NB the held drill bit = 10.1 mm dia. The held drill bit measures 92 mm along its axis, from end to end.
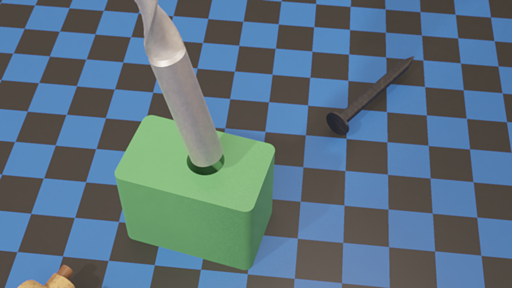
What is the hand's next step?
Tilt the held drill bit's top 12.8 deg right and 5.6 deg to the near side, pivoting on its bottom. Shift the held drill bit 0.7 mm left and 2.8 mm to the far side. Then guide it straight in.
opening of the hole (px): (205, 160)
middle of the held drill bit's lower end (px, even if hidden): (207, 156)
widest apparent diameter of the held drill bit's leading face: 27 px
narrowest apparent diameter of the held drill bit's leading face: 19 px
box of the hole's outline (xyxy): [186, 145, 224, 175]
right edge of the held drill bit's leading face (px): (220, 153)
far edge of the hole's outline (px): (204, 145)
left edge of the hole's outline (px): (186, 161)
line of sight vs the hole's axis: 38.4 deg
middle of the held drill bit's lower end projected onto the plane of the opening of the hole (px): (208, 167)
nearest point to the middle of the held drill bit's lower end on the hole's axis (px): (204, 149)
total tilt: 14.0 deg
